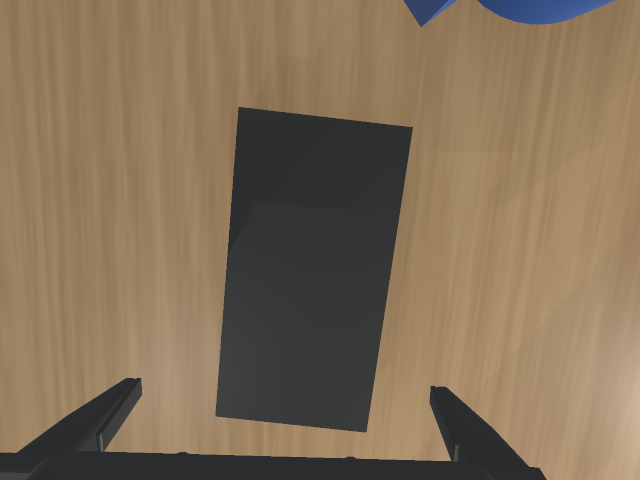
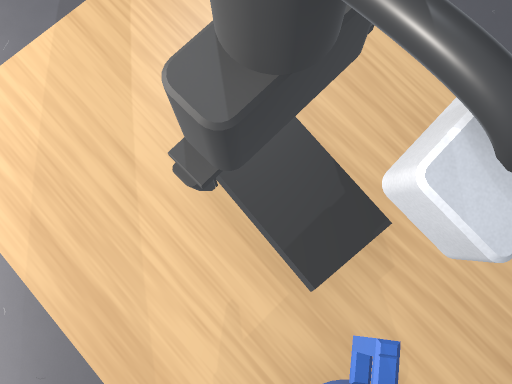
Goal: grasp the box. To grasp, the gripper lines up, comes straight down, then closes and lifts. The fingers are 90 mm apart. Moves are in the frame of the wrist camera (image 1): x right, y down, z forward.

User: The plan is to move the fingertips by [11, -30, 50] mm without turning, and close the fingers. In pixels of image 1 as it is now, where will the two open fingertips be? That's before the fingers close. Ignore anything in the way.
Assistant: [212, 277] and [430, 283]

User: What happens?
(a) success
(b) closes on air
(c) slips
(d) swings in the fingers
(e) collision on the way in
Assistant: a

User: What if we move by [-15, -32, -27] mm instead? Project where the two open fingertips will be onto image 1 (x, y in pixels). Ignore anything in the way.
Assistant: [48, 292] and [395, 301]

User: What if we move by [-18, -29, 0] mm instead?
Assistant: [85, 292] and [373, 300]
